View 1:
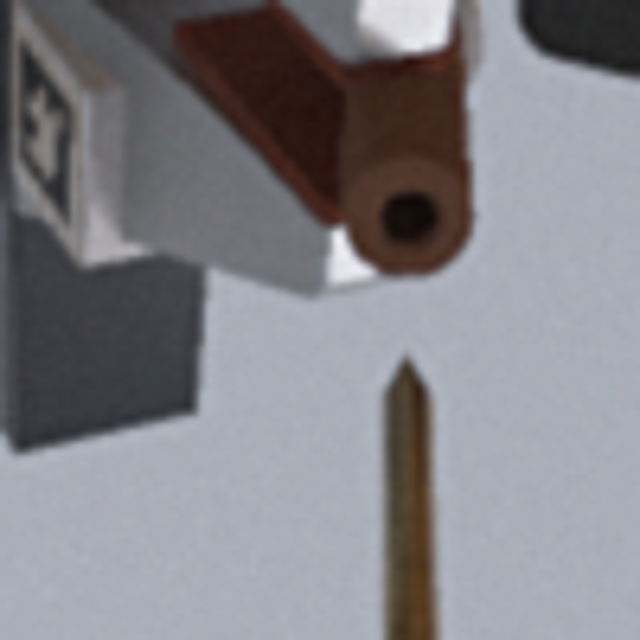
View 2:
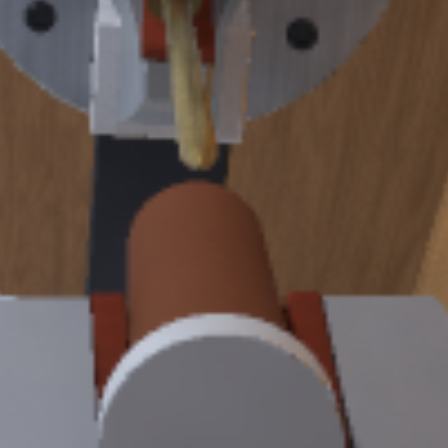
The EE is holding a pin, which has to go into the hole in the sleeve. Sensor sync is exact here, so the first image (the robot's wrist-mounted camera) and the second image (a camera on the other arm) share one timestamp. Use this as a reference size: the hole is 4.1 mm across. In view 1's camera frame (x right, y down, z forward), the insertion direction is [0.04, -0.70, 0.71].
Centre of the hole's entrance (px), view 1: [408, 220]
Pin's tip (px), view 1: [406, 359]
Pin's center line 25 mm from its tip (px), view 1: [410, 604]
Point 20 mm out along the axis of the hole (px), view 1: [411, 377]
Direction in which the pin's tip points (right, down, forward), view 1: [0.04, -0.70, 0.71]
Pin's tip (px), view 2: [201, 168]
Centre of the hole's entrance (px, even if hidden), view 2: [196, 246]
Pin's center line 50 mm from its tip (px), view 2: [180, 36]
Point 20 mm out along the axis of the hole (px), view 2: [185, 161]
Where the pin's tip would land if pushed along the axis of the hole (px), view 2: [214, 254]
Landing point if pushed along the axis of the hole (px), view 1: [403, 202]

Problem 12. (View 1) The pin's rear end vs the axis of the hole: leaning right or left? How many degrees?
0°

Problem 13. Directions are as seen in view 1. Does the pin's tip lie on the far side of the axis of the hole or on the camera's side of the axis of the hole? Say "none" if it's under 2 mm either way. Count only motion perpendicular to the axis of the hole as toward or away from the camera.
none

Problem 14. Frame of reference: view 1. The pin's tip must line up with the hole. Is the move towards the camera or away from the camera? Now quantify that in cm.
Away, 0.1 cm
